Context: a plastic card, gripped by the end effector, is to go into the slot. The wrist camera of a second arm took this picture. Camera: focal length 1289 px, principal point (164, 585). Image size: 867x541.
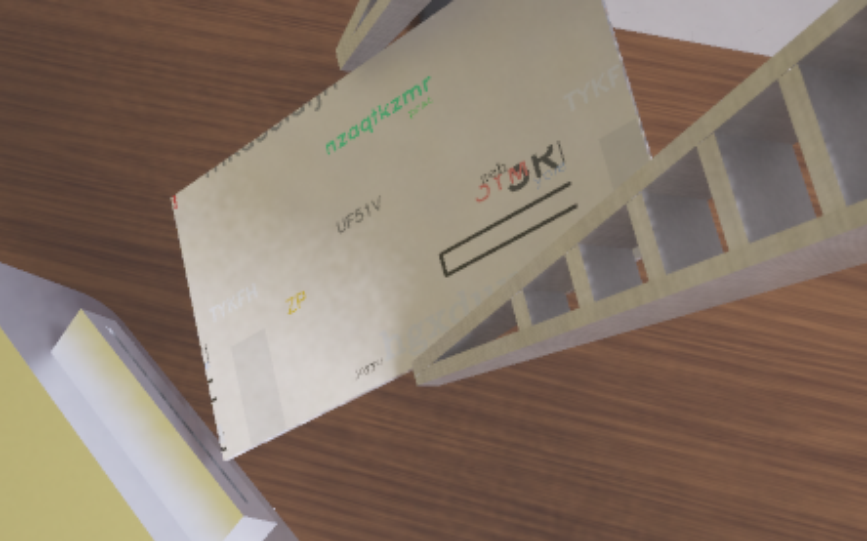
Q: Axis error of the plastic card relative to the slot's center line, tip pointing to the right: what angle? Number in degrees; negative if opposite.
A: -19

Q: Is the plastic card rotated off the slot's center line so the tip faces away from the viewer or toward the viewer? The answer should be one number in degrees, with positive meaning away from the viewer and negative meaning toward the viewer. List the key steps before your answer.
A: If it were straight, the plastic card would be seen about 76° from end-on
It's seen about 55° from end-on
Its back end leans 76 - 55 = 21° toward the viewer, so its tip points away from the viewer
Answer: +21

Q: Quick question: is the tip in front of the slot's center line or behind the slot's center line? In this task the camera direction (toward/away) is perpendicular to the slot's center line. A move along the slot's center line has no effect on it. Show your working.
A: Tip at (197, 326), slot at (174, 410)
Gap along the axis ≈ 17.9 mm
Pushed straight in, it lands at (143, 399)
Its miss has a component of 10.3 px toward the viewer
Scale that way ≈ 1.61 px/mm
Offset = 10.3 / 1.61 = 6.4 mm
Answer: In front

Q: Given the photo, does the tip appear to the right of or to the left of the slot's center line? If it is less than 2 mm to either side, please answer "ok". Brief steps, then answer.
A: Tip at (197, 326), slot at (174, 410)
Gap along the axis ≈ 17.9 mm
Pushed straight in, it lands at (143, 399)
Its miss has a component of 31.7 px to the left
Scale that way ≈ 5.14 px/mm
Offset = 31.7 / 5.14 = 6.2 mm
Answer: Left

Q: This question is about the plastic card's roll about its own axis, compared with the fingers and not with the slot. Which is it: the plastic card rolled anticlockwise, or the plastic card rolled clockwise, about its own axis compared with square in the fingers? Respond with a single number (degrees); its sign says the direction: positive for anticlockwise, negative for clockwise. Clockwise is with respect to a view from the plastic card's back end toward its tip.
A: 0

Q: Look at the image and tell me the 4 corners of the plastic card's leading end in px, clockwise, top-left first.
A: (171, 204), (174, 205), (224, 454), (221, 453)

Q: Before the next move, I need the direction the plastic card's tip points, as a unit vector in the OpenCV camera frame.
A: [-0.70, 0.29, 0.65]

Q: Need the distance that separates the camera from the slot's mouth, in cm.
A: 25.7 cm

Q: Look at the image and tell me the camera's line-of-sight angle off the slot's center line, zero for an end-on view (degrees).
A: 72°

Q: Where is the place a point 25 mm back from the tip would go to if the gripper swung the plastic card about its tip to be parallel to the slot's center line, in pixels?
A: (279, 216)

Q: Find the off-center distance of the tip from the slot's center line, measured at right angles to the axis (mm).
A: 8.9 mm

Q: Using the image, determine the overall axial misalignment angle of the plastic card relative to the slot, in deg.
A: 29°
